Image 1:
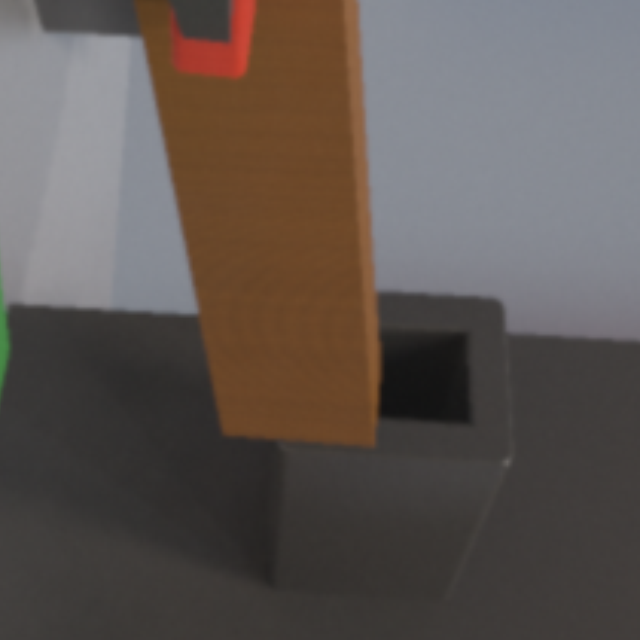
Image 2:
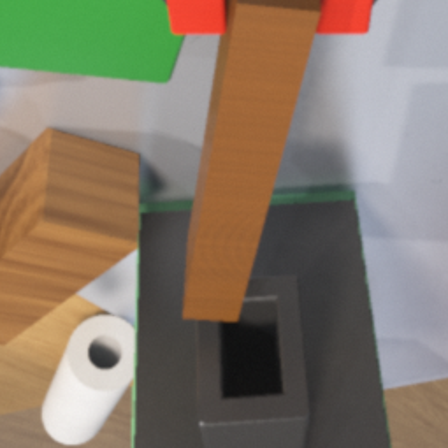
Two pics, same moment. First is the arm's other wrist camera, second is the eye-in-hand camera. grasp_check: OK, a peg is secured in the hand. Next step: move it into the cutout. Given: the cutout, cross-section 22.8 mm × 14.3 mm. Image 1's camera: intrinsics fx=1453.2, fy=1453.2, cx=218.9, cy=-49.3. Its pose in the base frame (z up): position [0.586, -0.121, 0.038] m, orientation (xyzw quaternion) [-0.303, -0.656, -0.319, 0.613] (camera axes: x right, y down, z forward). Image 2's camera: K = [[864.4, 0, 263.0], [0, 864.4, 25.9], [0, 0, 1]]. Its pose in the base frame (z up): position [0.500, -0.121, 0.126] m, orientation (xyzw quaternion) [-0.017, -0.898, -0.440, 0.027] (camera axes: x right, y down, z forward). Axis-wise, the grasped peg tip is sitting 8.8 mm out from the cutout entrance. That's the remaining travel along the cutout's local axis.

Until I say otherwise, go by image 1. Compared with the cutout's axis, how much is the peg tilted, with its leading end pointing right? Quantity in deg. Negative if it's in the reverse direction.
8
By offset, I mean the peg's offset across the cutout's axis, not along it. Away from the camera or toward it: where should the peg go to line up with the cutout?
Away from it
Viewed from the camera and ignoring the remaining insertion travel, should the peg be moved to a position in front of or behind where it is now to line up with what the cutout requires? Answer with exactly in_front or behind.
behind
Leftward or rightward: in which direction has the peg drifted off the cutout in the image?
Leftward
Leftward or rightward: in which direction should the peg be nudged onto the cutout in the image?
Rightward
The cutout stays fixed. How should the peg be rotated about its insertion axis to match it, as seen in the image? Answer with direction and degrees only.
counterclockwise 4 degrees
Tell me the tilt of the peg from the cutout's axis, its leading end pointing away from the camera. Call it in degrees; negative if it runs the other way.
-8
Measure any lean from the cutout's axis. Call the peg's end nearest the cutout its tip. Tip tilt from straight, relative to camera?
8° toward the camera.
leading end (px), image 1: (302, 399)
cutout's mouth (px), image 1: (394, 370)
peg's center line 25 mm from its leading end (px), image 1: (289, 300)
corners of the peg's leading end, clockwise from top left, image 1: (235, 354), (379, 364), (374, 446), (223, 434)
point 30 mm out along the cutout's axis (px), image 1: (414, 286)
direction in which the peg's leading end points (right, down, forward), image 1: [0.11, 0.73, 0.67]
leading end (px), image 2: (211, 278)
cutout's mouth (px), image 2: (250, 345)
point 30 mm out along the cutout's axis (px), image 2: (247, 301)
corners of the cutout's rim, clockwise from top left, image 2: (219, 301), (276, 298), (283, 392), (222, 397)
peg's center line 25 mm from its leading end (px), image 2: (223, 224)
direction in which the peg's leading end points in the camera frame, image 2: [-0.14, 0.70, 0.70]
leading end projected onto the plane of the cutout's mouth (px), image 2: (213, 291)
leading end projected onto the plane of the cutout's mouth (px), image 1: (300, 420)
